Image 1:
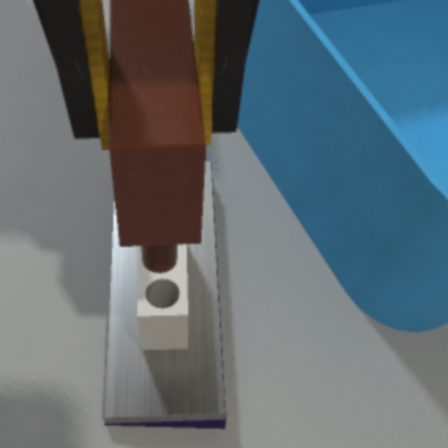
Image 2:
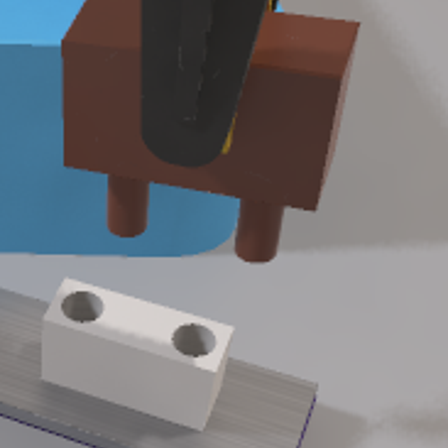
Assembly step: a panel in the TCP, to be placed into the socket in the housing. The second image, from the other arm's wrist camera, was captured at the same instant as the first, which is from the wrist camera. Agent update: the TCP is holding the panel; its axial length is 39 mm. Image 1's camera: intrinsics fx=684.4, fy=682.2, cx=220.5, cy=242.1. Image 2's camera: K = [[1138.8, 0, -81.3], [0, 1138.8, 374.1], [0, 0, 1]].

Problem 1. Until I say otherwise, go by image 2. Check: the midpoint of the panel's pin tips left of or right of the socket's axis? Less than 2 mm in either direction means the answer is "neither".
right

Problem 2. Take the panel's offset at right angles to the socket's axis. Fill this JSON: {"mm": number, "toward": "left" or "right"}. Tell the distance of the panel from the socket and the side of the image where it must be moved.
{"mm": 6.8, "toward": "left"}

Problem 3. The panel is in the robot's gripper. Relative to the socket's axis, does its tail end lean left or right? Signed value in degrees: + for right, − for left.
-3

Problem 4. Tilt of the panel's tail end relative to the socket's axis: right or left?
left

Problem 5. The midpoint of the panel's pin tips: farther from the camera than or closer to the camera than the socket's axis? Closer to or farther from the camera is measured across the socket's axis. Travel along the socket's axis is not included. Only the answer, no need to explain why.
closer

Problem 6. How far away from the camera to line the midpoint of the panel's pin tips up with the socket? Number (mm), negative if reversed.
1.8

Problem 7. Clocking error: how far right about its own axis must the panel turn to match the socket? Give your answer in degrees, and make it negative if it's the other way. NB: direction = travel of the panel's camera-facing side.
-2

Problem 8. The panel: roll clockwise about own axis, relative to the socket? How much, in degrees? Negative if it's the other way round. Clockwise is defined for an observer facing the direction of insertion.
-2

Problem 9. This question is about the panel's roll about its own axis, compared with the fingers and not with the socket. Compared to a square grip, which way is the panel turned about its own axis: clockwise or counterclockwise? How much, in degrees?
0°

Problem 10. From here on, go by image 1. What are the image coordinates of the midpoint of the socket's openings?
(162, 254)

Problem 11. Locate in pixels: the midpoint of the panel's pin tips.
(157, 218)

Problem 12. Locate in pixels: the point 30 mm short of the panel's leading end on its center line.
(154, 105)

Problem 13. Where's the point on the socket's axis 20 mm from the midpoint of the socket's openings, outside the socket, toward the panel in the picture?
(159, 203)

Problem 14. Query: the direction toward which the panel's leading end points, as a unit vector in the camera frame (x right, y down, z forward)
[-0.06, 0.61, 0.79]

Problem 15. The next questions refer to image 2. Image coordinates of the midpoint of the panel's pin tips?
(189, 239)

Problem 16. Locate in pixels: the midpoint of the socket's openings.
(137, 323)

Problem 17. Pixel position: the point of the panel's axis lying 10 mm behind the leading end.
(194, 192)

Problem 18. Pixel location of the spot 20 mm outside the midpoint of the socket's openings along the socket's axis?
(147, 245)

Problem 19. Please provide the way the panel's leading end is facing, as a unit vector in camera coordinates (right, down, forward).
[0.11, 0.66, 0.75]

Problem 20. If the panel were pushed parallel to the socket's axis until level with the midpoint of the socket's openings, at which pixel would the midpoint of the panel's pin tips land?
(174, 335)

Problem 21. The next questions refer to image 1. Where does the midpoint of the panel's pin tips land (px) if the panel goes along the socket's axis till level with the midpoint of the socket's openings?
(161, 279)
